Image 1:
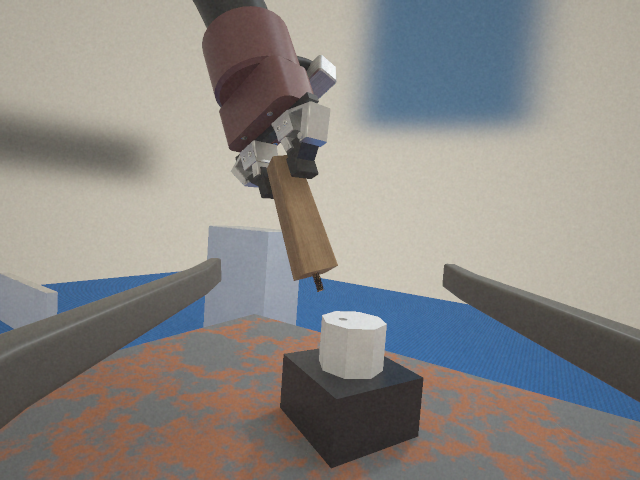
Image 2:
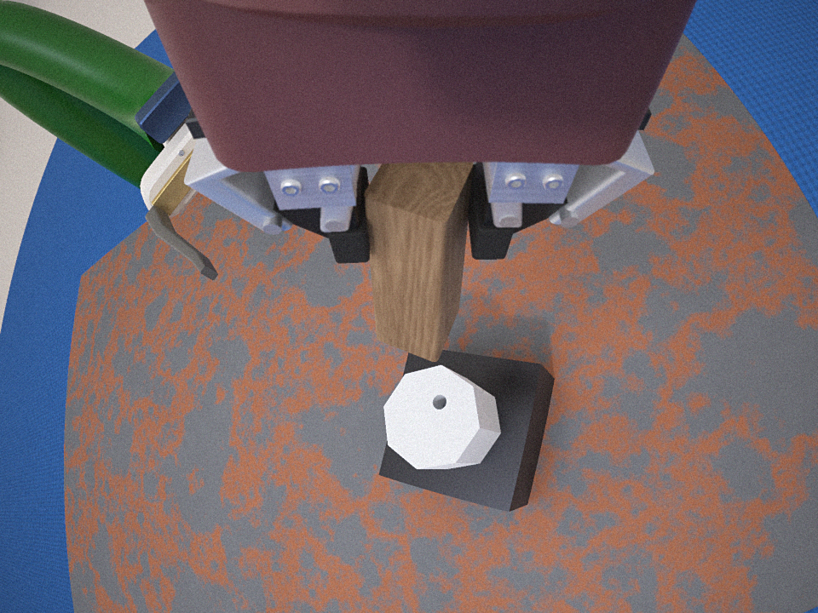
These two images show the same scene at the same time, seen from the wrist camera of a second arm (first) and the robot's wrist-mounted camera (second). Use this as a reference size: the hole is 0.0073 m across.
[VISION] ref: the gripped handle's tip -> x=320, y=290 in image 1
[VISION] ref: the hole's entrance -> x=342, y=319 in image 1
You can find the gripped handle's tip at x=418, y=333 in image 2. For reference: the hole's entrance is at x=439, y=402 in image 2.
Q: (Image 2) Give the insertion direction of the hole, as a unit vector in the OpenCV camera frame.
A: [0.44, 0.31, 0.84]
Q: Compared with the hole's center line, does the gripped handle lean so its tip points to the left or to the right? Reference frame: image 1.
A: right
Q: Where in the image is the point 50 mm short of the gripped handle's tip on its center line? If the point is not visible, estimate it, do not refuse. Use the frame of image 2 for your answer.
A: x=418, y=282
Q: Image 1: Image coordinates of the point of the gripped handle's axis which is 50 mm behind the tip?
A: x=301, y=227
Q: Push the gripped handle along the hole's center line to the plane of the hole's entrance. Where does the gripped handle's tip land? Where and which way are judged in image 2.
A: x=440, y=347
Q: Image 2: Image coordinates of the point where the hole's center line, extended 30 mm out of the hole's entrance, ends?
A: x=412, y=392
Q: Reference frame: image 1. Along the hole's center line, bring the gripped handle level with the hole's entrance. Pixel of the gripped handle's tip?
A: x=318, y=324
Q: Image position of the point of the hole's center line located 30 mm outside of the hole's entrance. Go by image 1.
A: x=345, y=281
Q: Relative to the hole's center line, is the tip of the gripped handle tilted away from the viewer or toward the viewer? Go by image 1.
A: toward
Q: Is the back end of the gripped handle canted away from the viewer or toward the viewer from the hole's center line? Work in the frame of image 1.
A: away
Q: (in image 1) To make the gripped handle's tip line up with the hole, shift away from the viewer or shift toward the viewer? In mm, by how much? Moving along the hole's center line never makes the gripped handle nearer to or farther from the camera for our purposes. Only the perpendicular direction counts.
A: away, 20.0 mm
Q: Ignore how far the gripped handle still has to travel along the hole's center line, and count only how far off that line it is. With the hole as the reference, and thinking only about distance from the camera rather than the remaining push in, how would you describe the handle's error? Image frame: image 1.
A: Closer to the camera than the target
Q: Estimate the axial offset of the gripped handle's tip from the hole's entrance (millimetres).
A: 25.2 mm
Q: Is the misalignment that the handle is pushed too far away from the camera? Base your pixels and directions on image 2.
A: Yes
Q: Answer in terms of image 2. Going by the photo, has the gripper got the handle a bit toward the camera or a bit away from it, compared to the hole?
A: A bit away from the camera, 12.6 mm.
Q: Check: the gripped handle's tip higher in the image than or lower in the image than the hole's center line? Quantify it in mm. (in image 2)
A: higher, 24.1 mm
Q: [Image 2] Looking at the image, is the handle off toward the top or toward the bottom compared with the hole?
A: It's off toward the top of the image.
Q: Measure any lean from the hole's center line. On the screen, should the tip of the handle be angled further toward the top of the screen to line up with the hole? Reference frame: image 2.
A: Yes
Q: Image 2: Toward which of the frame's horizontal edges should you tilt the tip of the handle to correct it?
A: Toward the top edge
